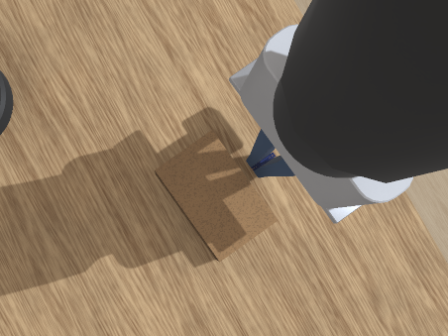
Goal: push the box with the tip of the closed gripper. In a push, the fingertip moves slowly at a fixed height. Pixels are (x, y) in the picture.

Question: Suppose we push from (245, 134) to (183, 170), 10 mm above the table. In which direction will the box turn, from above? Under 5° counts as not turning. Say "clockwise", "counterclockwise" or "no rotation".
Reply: counterclockwise
